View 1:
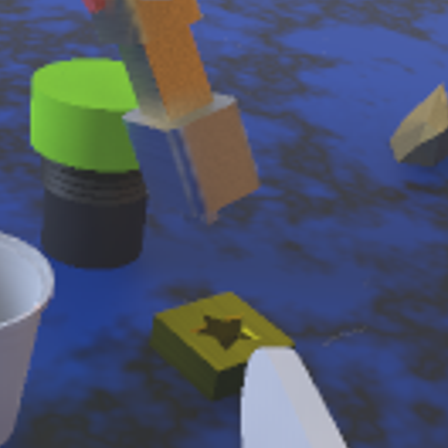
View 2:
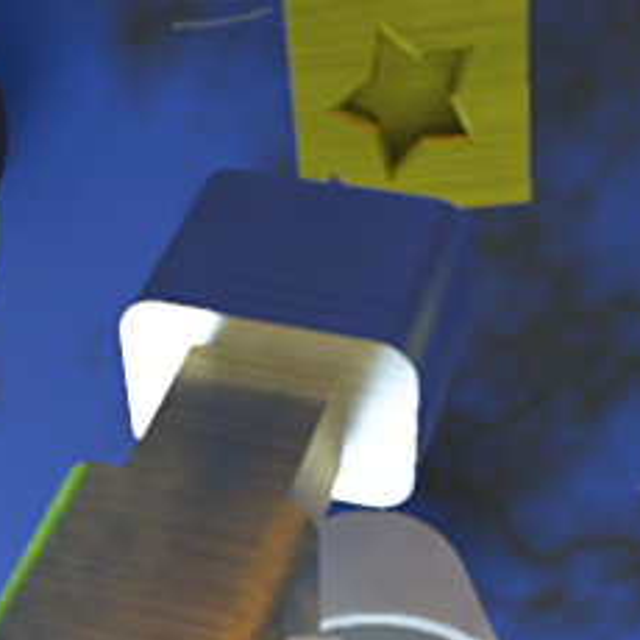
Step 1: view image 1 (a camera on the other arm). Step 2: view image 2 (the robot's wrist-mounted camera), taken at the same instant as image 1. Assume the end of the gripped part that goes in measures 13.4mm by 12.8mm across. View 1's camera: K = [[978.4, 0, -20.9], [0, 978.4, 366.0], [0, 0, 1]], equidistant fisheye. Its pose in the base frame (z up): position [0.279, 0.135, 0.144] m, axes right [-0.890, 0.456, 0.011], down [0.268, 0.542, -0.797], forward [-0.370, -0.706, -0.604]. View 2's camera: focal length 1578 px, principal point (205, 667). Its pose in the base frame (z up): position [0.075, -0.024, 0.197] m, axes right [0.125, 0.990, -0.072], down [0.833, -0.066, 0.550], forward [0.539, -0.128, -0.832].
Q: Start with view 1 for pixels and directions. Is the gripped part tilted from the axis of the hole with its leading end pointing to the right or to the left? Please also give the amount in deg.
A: Right, 23.9 deg
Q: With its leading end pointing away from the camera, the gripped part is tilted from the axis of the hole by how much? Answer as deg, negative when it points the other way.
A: -2.1
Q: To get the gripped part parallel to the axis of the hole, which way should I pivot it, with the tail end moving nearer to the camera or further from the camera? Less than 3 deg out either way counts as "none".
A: none
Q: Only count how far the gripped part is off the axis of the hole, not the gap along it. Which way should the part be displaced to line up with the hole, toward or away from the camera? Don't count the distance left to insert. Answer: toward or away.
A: toward
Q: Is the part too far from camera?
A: Yes
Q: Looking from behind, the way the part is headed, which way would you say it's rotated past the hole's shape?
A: Clockwise.
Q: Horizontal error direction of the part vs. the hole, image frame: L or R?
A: L
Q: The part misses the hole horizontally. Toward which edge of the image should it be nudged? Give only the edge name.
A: right
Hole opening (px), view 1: (224, 328)
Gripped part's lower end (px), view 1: (211, 214)
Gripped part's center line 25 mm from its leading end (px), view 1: (182, 123)
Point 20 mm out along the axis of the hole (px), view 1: (236, 264)
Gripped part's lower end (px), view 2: (353, 228)
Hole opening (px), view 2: (409, 102)
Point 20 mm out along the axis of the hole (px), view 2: (416, 147)
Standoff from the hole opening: 31.7 mm
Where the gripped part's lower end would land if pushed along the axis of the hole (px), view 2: (351, 146)
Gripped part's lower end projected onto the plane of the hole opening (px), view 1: (195, 318)
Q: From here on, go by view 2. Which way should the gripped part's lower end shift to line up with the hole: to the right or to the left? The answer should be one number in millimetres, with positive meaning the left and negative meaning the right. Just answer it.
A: -6.7
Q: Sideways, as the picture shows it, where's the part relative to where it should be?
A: Too far left
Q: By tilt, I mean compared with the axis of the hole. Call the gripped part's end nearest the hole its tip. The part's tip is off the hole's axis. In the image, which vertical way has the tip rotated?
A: Up
